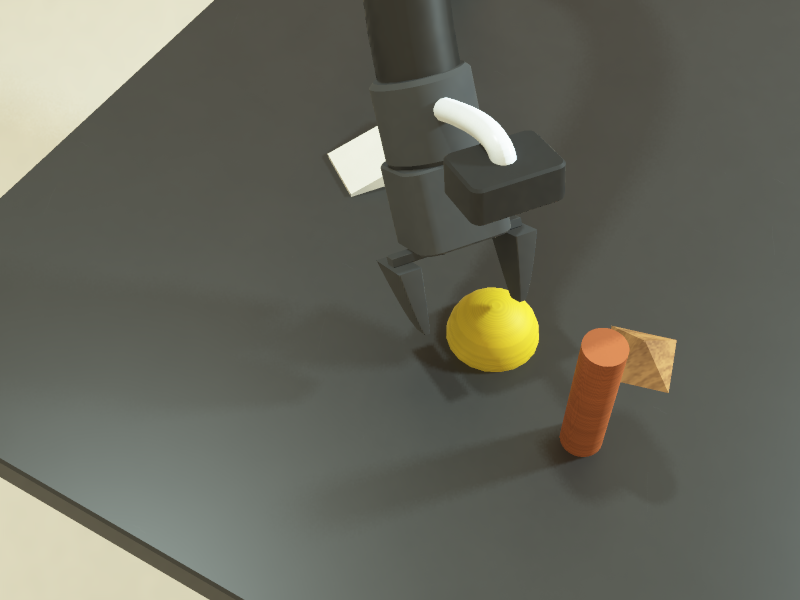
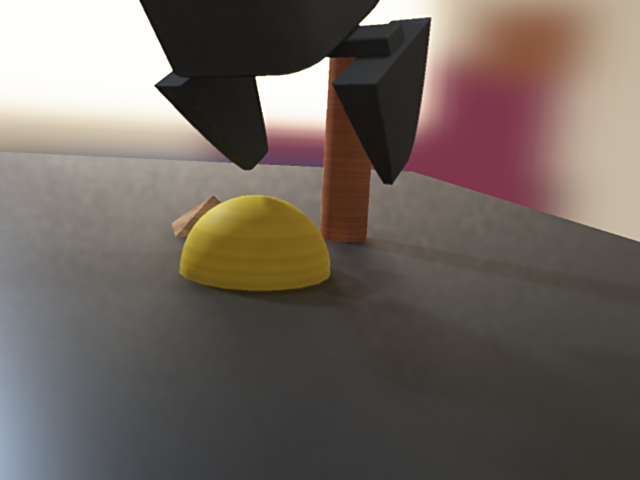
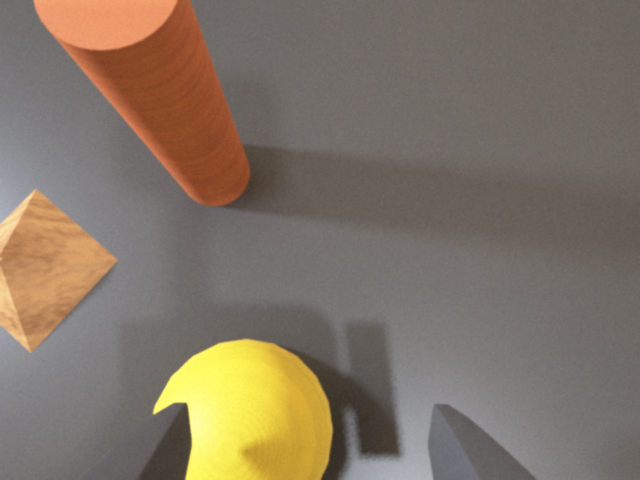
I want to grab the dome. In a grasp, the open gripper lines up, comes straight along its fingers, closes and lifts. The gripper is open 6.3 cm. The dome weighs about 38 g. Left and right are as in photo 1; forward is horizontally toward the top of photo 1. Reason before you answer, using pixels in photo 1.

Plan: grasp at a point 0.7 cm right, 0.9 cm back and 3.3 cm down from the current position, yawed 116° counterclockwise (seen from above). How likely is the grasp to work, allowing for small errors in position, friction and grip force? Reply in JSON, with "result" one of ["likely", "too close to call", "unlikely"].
Open fingertips: [441, 332] and [518, 384]
Their height above the table: 1.2 cm
Way in: clear.
The fingers overlap it by 0.4 cm from their tips.
They only catch its edge, so the first finger pushes it aside.
Answer: {"result": "unlikely"}
